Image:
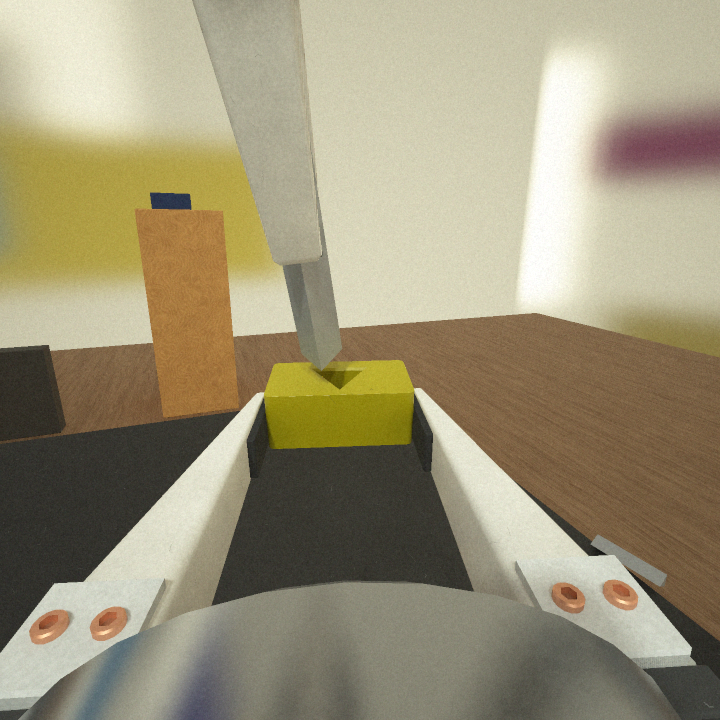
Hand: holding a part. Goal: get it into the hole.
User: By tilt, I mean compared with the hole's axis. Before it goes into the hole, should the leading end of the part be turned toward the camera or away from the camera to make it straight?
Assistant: toward
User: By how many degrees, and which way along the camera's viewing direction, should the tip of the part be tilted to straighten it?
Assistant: 9° toward the camera
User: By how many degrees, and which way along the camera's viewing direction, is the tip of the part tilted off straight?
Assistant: 9° away from the camera
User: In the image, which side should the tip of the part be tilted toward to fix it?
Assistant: Left
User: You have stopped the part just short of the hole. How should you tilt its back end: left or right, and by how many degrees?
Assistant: Right, 7°
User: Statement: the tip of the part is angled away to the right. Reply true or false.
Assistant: true
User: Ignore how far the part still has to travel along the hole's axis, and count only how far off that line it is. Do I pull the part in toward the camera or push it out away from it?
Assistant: Push it out away from the camera, 3.9 mm.
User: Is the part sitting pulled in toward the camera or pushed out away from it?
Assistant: Pulled in toward the camera, 3.9 mm.
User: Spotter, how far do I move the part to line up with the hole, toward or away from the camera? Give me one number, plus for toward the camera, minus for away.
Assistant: -3.9 mm
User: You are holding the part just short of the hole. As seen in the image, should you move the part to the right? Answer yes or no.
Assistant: Yes
